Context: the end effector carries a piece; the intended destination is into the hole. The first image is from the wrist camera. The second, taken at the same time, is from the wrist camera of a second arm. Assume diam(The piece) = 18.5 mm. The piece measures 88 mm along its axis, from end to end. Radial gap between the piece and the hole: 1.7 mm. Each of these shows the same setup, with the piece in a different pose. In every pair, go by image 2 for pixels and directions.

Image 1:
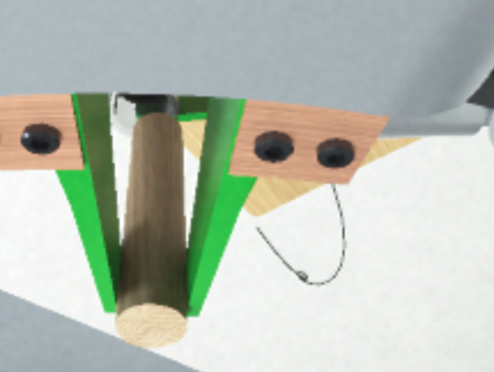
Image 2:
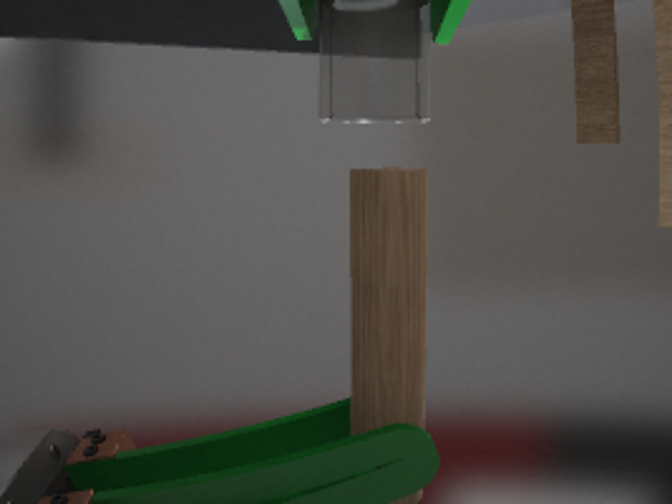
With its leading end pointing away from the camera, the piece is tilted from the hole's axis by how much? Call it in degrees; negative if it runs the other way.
0.0

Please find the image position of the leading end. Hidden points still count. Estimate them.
(389, 169)

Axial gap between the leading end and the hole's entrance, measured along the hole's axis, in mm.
11.8 mm

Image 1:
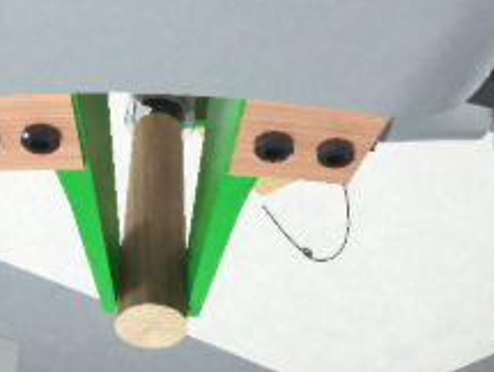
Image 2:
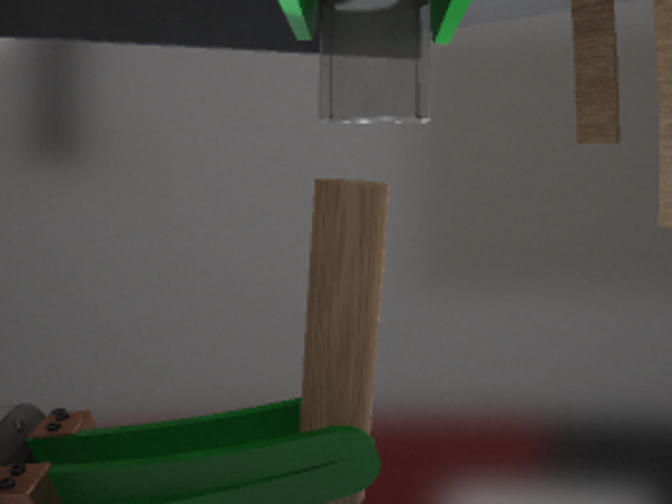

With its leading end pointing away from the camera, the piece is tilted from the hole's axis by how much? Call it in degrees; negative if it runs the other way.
0.6

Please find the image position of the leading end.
(352, 181)

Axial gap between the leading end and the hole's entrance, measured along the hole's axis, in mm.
15.0 mm

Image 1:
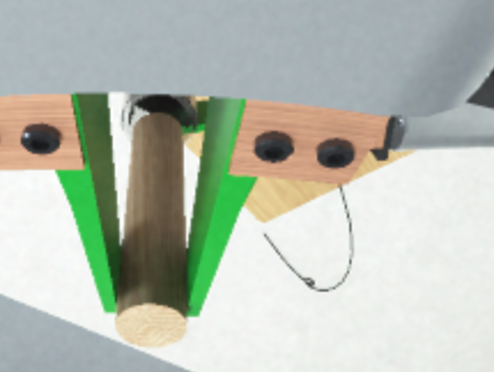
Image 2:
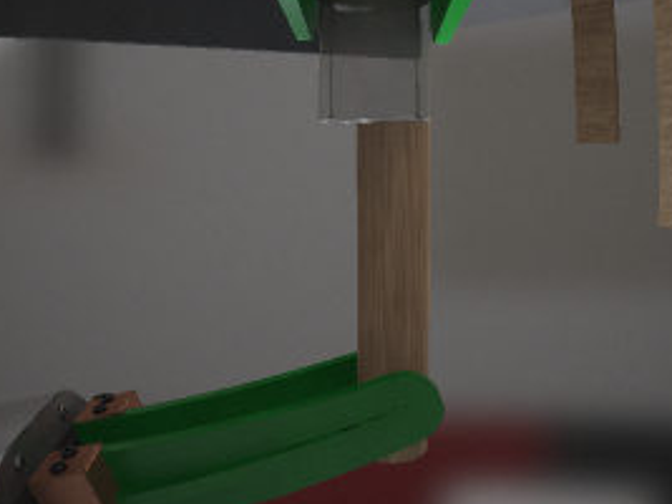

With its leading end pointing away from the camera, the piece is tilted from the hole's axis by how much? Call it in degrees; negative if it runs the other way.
0.0

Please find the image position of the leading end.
(393, 122)

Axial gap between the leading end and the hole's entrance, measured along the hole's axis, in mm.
0.3 mm

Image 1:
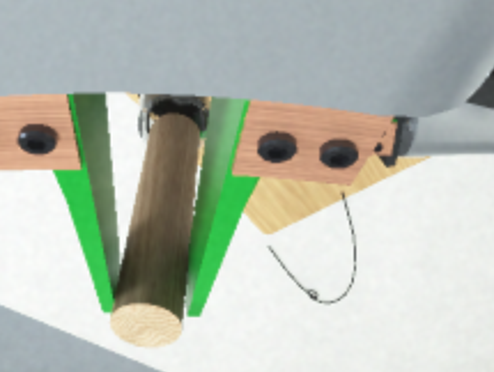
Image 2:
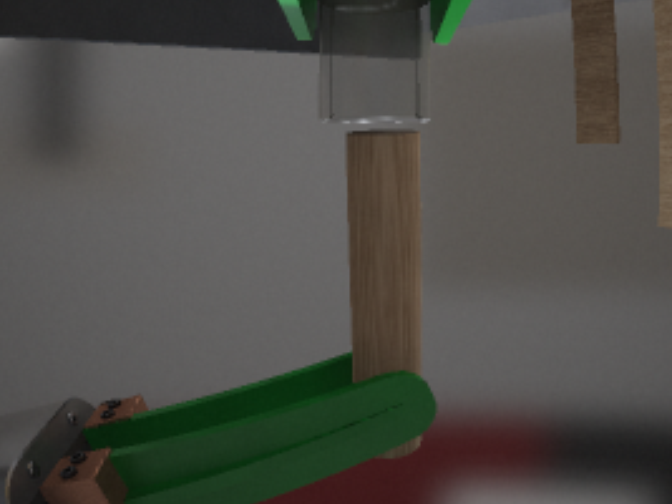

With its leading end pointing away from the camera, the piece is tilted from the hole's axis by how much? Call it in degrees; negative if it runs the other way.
-5.2

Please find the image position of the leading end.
(382, 132)

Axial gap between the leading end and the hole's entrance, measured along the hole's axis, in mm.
2.7 mm

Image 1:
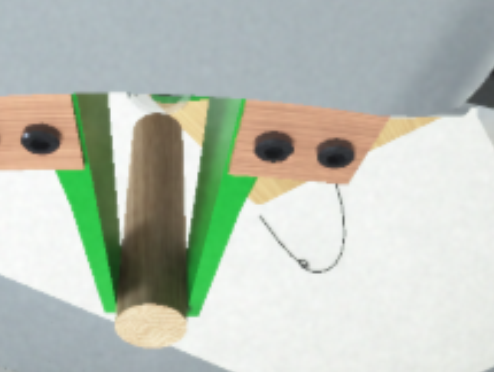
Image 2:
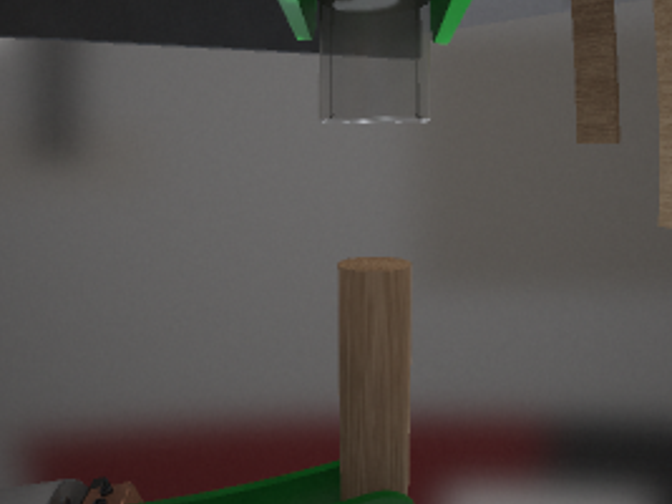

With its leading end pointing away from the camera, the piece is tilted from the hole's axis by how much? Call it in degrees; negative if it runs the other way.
0.0

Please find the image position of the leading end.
(374, 263)

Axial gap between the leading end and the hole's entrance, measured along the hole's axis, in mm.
35.7 mm
